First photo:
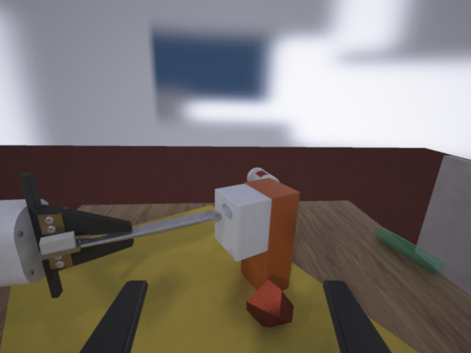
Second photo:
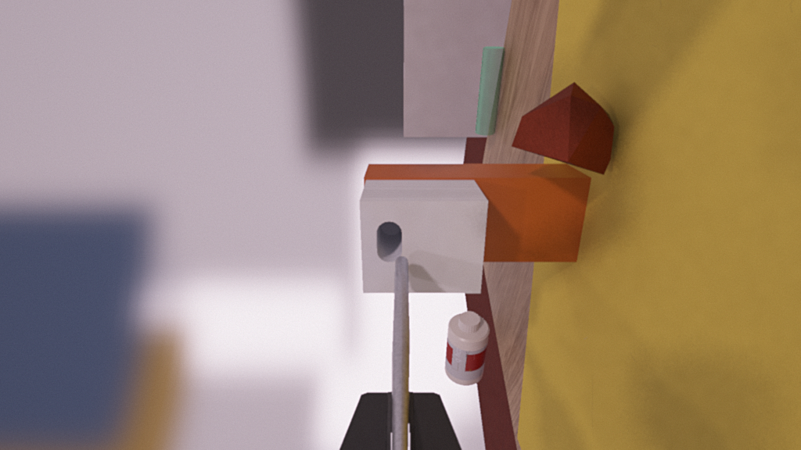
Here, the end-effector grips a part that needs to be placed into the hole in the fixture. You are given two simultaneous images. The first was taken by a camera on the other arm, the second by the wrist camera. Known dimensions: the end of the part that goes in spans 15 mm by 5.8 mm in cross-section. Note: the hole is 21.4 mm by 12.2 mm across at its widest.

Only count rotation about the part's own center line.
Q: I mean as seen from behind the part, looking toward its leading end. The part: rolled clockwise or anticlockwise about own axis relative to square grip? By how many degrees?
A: 3° clockwise

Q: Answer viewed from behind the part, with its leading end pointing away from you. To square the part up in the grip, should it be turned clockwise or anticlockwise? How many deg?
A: 3° anticlockwise

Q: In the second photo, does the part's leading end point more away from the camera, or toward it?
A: Away

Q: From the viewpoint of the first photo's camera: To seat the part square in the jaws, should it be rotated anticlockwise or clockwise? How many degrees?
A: 3° anticlockwise
